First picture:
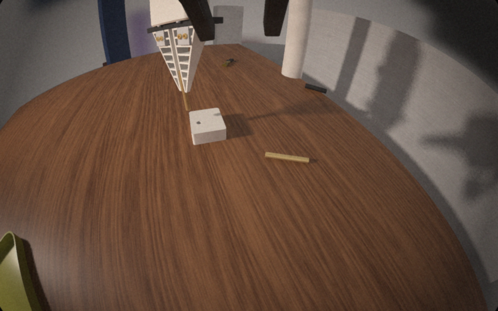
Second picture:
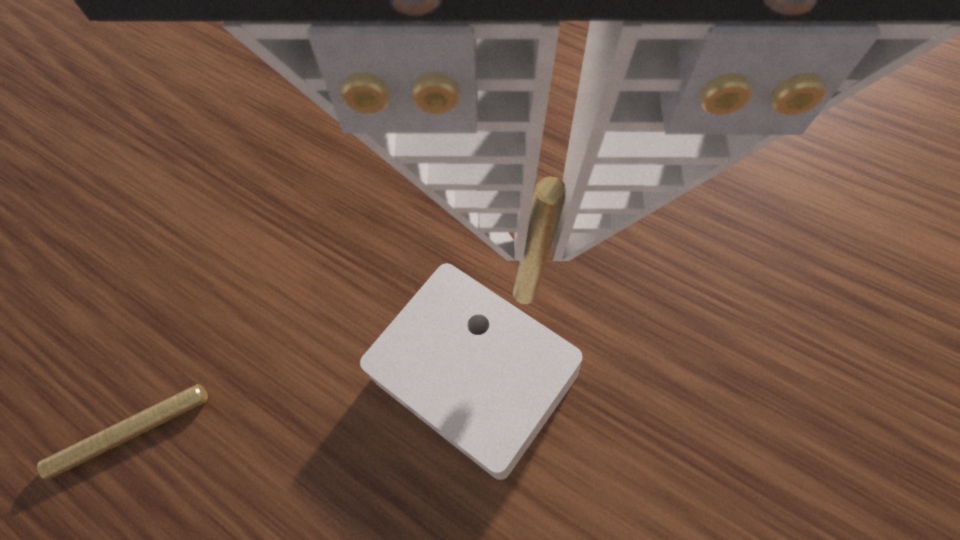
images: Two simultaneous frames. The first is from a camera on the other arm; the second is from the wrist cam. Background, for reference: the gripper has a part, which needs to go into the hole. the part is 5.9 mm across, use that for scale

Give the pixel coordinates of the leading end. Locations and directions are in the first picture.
(188, 109)

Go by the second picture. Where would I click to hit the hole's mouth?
(478, 324)

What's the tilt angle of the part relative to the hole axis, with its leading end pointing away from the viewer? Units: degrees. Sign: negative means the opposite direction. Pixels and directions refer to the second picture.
1

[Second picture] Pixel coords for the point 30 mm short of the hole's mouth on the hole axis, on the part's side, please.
(466, 278)

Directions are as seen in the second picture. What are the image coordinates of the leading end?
(524, 294)

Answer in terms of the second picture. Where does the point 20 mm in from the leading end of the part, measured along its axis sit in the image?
(533, 258)

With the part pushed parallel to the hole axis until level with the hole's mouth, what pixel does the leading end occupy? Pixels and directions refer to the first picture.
(190, 119)

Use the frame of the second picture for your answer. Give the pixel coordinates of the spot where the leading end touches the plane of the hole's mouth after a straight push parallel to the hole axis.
(524, 314)

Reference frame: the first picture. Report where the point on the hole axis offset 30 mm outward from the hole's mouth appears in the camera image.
(196, 99)

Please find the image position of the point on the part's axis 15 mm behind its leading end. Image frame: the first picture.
(186, 97)

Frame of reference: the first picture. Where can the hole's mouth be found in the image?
(198, 122)

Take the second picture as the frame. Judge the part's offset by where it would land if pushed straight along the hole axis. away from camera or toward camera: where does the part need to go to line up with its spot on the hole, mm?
toward camera, 1.1 mm
